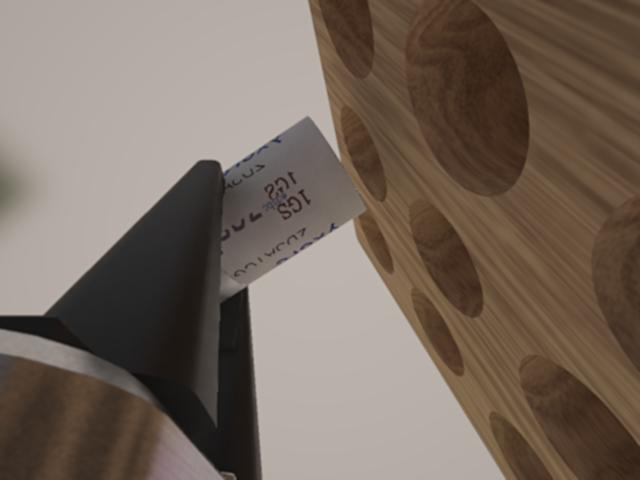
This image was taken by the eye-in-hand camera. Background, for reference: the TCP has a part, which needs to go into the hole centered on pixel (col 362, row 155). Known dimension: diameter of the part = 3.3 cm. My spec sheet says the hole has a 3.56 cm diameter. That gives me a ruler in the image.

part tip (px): (338, 163)
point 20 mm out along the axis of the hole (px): (310, 178)

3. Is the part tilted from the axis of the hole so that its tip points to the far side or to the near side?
near side
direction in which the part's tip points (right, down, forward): [0.84, -0.53, -0.09]

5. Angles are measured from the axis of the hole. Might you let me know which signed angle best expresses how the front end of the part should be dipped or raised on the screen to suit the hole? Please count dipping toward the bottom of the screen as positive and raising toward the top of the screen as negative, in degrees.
+9°

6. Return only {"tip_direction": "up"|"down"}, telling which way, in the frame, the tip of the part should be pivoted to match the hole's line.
{"tip_direction": "down"}

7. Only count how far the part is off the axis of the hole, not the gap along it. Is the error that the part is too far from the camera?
No

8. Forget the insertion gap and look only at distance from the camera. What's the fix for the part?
Move it away from the camera.
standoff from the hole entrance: 13 mm
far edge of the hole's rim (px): (351, 160)
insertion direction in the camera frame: [0.91, -0.41, 0.09]
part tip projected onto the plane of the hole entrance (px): (376, 146)
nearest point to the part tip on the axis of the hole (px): (329, 170)

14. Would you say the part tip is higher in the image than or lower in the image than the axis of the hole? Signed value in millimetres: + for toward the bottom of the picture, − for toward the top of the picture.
-1

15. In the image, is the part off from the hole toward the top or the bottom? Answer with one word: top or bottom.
top
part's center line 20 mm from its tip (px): (283, 199)
